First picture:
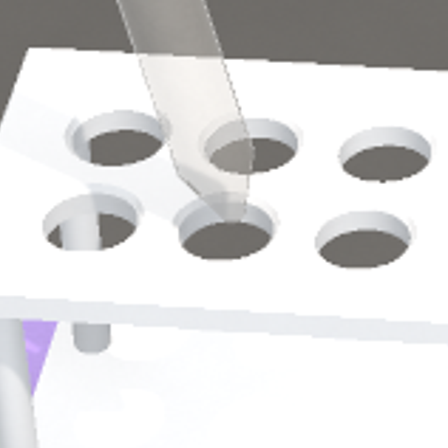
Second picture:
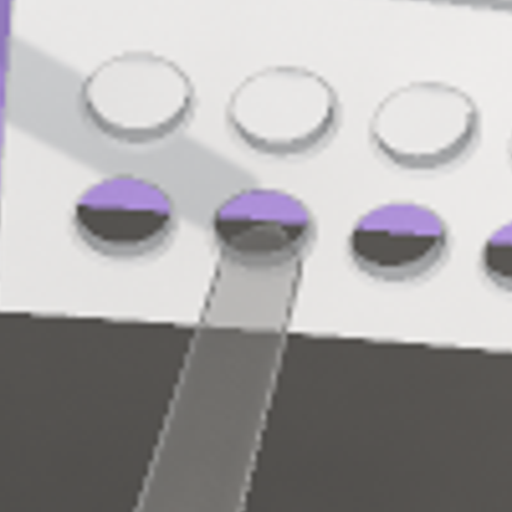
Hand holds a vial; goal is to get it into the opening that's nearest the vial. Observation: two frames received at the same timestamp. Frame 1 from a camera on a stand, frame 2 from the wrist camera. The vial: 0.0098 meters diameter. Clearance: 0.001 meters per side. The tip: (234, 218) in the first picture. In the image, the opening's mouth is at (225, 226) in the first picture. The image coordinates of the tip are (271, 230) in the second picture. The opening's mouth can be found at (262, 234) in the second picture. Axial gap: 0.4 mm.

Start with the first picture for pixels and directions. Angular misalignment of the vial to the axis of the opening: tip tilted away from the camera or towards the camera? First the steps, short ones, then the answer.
If it were straight, the vial would be seen about 51° from end-on
It's seen about 58° from end-on
Its rear end leans 58 - 51 = 7° away from the camera, so its tip points towards the camera
Answer: towards
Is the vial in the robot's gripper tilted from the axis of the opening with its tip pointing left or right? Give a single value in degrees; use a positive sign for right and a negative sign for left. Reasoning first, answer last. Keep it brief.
Tip at (234, 218)
20 mm back along its center line: (189, 85)
If it were straight, that would be at (223, 89)
The difference has a component of 33.0 px left
At about 8.41 px/mm, that's 33.0 / 8.41 = 3.9 mm
Its rear end leans asin(3.9 / 20) = 11° that way, so its tip points right
Answer: +11
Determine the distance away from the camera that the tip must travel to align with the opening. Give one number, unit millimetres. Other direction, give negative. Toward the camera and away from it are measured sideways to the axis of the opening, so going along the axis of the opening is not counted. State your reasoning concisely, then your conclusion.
The first picture: tip at (234, 218), opening at (225, 226)
The second picture: tip at (271, 230), opening at (262, 234)
Let g be the gap along the axis, d the offset away from the first picture's camera, and s the offset to the right in the first picture
s ≈ 1.2 mm
In the first picture it looks 0.9 mm out along the axis: 0.78 g + 0.63 d = 0.9
In the second picture it looks -0.5 mm out along the axis: 0.58 g - 0.82 d - 0.02 s = -0.5
Solving: g = 0.4 mm, d = 0.9 mm
Answer: -0.9
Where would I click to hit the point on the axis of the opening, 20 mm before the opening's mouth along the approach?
(213, 97)
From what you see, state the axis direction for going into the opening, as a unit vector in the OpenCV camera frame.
[0.00, 0.79, 0.61]
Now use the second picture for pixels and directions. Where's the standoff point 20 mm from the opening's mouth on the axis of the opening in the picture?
(272, 337)
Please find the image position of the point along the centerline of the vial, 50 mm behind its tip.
(197, 483)
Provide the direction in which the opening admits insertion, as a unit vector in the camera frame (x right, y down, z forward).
[-0.05, -0.72, 0.69]
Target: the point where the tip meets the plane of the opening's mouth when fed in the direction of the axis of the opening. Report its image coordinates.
(271, 228)
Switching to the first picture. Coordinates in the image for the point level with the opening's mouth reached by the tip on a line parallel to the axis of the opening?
(235, 220)
